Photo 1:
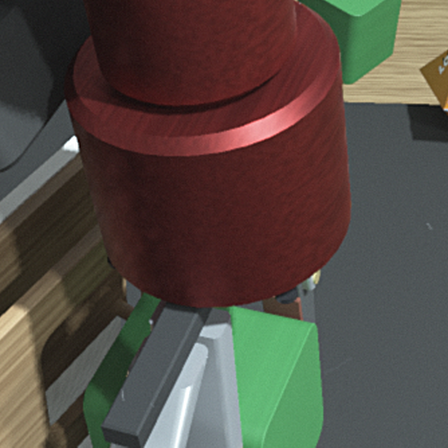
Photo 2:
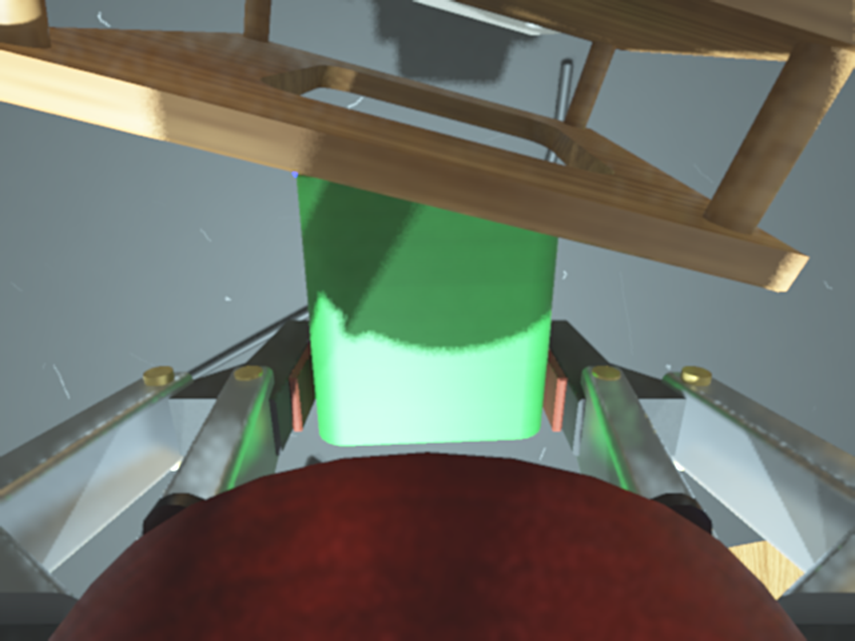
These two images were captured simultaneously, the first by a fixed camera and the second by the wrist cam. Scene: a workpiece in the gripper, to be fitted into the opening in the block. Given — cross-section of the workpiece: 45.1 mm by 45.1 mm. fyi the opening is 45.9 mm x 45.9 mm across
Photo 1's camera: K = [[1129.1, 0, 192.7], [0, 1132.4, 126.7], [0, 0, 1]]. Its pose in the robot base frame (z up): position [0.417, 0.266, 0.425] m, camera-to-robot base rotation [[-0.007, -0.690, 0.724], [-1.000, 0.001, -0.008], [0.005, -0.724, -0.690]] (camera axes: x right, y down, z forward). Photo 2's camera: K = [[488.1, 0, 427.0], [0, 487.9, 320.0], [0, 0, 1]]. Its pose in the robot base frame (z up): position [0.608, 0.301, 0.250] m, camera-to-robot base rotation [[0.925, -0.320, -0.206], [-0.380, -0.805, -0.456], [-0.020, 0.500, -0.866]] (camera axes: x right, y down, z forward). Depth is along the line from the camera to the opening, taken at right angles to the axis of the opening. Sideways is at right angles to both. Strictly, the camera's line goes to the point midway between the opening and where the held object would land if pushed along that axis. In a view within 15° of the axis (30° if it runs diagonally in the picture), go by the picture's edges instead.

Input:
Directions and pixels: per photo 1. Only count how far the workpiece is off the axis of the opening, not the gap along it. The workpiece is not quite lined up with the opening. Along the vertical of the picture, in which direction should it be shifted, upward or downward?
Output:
Upward

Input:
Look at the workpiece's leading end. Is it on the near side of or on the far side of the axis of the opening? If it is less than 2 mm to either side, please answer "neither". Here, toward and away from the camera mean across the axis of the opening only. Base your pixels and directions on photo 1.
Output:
far side

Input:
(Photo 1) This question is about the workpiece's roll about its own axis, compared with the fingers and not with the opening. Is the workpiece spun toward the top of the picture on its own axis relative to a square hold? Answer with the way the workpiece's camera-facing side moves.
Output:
yes

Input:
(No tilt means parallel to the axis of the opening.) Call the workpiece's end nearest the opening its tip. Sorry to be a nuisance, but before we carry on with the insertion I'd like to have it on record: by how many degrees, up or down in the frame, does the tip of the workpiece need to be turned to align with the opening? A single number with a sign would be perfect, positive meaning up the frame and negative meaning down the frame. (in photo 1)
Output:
+17°

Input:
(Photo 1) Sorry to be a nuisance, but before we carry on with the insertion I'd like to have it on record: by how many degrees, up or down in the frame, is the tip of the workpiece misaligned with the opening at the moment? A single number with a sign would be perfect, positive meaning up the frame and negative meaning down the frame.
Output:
-17°

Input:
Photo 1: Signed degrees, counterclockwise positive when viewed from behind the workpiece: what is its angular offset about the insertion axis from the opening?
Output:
-4

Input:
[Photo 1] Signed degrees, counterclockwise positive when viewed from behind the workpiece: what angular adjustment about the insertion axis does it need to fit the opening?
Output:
+4
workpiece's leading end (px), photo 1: [129, 391]
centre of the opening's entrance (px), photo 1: [100, 339]
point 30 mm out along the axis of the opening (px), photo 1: [188, 394]
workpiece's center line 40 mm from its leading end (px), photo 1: [261, 424]
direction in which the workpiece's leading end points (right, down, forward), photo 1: [-0.92, -0.14, 0.37]
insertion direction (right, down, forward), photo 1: [-0.81, -0.41, 0.42]
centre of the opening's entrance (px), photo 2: [436, 135]
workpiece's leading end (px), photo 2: [425, 167]
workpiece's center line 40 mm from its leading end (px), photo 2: [425, 349]
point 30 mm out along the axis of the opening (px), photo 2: [397, 296]
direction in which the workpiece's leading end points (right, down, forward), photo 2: [0.00, -0.94, -0.35]
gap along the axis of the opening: 9 mm
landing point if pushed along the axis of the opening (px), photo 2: [436, 119]
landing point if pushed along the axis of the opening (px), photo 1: [104, 375]
